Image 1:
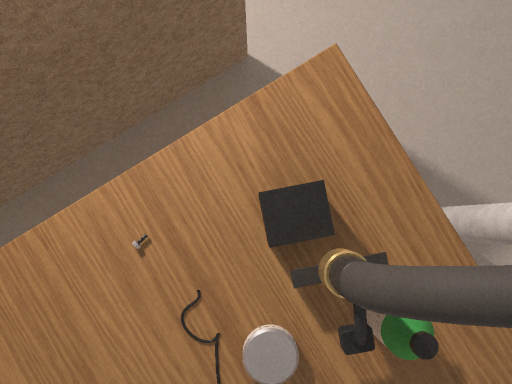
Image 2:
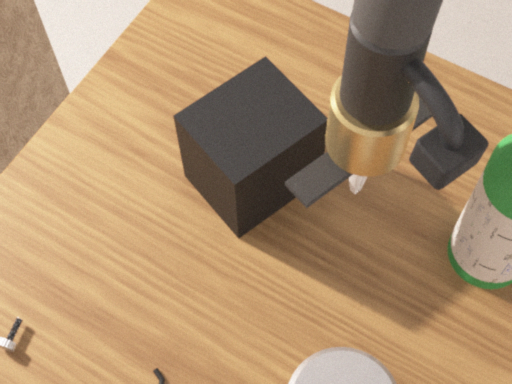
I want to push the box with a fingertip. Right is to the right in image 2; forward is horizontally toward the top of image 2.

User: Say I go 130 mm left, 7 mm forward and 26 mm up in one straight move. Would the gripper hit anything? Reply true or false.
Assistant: true
